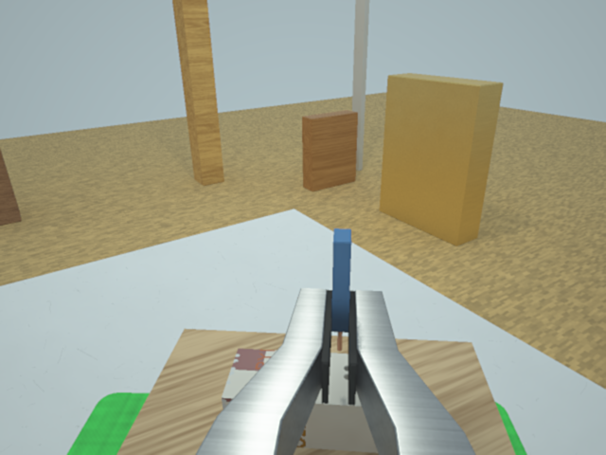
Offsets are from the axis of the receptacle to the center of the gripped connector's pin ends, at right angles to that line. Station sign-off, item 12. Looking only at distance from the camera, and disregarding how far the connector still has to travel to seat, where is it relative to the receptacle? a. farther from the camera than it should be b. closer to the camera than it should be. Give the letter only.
b
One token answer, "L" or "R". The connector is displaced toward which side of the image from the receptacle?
L
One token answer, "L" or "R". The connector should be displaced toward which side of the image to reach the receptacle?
R
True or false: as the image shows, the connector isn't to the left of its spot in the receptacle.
False
